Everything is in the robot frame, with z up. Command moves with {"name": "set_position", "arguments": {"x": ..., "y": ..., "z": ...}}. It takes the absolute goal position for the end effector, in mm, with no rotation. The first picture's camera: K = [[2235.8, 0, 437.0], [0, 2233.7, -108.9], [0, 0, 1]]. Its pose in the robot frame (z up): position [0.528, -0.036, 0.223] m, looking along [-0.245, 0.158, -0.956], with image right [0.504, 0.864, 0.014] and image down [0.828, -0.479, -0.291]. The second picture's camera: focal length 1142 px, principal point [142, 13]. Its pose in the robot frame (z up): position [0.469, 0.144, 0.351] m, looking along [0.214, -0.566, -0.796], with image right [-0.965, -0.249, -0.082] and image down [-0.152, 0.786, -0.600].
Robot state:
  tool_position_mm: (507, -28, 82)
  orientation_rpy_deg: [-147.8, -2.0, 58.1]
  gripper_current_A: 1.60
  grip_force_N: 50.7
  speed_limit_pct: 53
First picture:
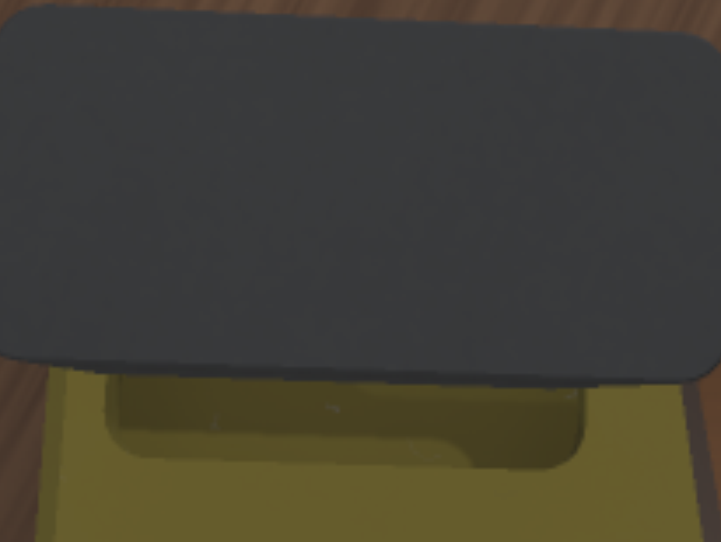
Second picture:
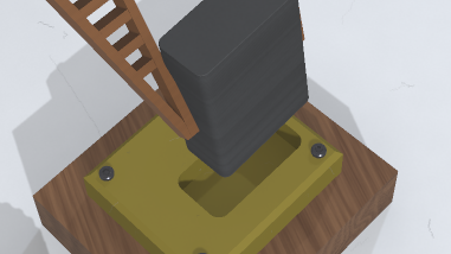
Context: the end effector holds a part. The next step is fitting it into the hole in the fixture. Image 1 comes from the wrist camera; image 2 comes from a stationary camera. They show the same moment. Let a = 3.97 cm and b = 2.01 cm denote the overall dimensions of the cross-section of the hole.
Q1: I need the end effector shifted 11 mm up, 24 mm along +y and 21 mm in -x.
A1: {"name": "set_position", "arguments": {"x": 486, "y": -4, "z": 93}}
